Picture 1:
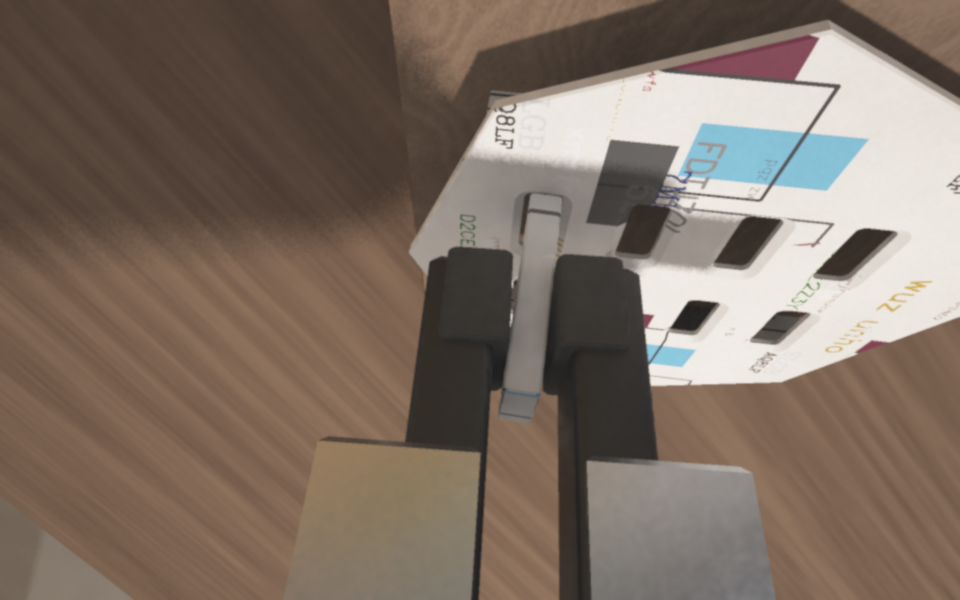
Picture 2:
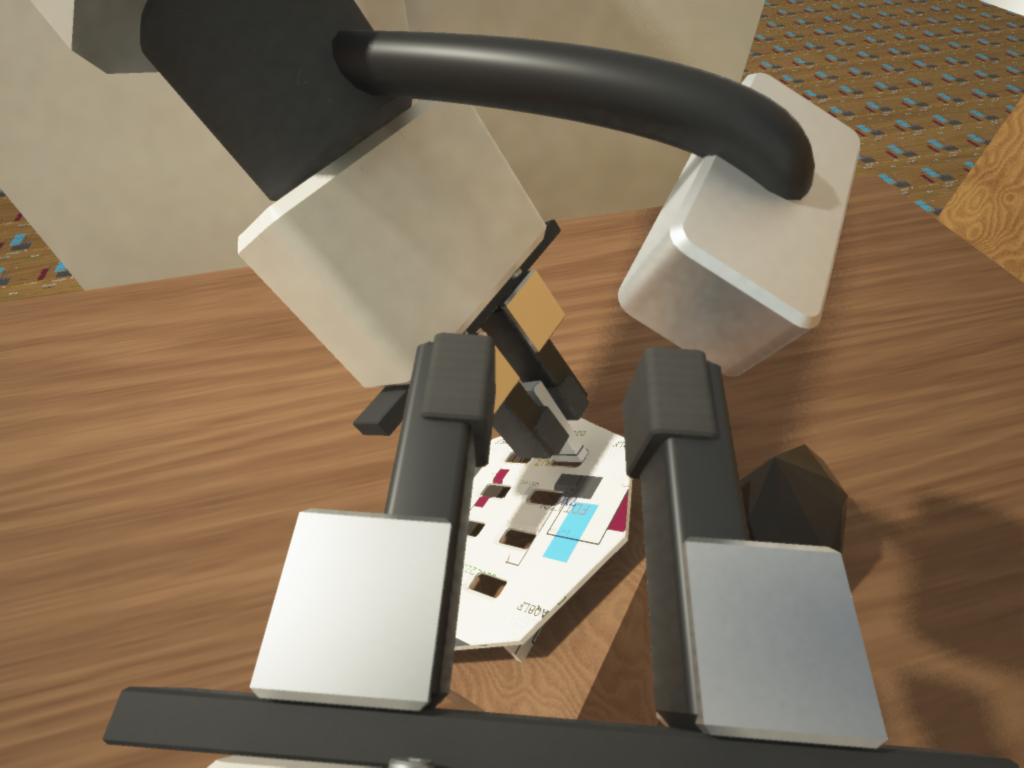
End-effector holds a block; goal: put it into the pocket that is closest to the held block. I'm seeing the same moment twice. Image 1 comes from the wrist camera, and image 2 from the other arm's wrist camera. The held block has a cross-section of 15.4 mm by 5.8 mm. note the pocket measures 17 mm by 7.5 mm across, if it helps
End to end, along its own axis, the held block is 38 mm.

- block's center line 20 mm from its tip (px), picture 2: (547, 421)
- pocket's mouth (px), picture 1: (539, 227)
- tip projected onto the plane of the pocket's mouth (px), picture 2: (572, 458)
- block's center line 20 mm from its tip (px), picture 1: (530, 309)
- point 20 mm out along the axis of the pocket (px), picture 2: (542, 423)
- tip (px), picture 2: (571, 457)
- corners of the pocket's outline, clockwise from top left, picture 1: (524, 197), (564, 201), (552, 254), (517, 250)
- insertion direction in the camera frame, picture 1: [0.13, -0.85, 0.51]
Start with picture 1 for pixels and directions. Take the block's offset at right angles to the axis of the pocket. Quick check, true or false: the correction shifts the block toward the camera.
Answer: False
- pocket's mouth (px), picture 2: (566, 457)
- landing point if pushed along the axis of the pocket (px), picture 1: (542, 217)
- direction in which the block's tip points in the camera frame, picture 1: [0.16, -0.87, 0.47]
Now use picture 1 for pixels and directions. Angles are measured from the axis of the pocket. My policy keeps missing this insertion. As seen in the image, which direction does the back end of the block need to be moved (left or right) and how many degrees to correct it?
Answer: Right, 2.1 degrees
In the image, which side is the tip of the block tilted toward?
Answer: Right
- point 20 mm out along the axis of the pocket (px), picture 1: (531, 314)
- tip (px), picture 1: (541, 219)
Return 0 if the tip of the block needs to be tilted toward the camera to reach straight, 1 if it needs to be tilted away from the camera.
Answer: 1
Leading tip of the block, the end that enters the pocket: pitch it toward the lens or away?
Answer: Away
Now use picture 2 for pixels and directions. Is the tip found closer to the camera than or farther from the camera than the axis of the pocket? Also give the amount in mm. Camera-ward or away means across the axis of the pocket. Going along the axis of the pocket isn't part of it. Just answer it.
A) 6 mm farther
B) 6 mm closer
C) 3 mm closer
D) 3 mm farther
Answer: C
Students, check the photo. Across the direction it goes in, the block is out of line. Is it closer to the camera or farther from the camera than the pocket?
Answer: Closer
